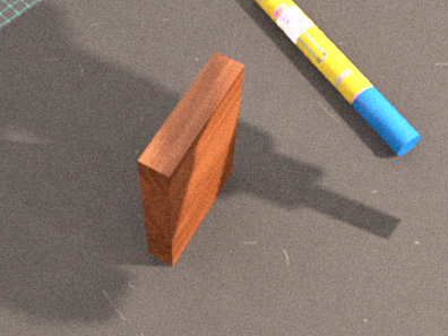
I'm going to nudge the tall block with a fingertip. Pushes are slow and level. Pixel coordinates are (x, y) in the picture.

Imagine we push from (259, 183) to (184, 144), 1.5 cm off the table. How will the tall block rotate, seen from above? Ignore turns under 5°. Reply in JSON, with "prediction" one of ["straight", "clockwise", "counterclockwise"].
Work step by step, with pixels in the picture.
In the picture, it goes mostly left.
The center of mass is at (191, 168). Projected to the push's height, it's at (191, 200).
The push's line passes above the center of mass.
Pushing left, above the center of mass, turns it counterclockwise.
Answer: {"prediction": "counterclockwise"}
